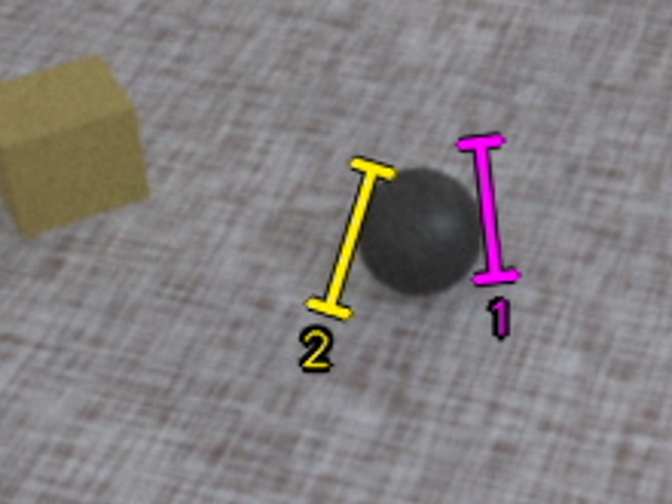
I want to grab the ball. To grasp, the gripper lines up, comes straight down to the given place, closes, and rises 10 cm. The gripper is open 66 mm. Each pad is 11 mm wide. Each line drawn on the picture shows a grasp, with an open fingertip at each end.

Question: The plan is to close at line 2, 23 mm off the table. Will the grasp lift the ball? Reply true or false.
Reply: false
